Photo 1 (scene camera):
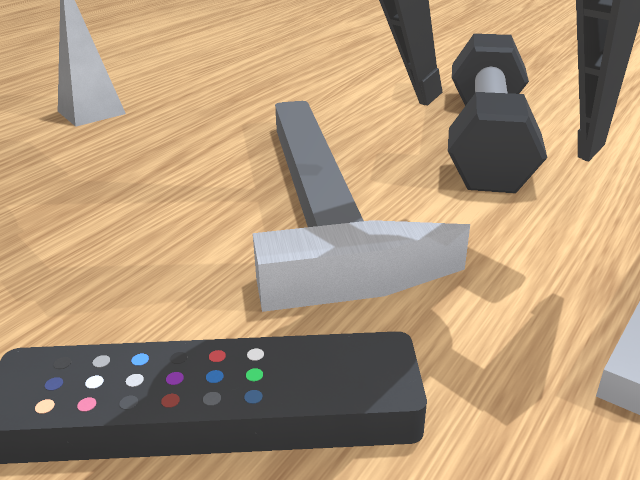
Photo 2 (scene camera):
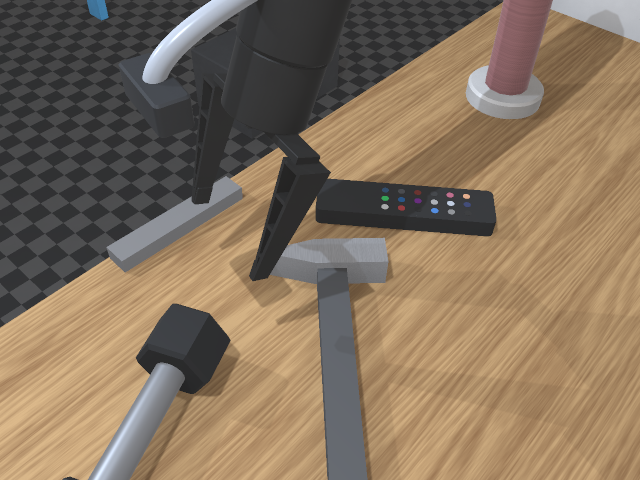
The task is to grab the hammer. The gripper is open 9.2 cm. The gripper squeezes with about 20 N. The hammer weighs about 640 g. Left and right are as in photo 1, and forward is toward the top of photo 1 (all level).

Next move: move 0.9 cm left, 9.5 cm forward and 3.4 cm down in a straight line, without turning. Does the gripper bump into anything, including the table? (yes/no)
yes
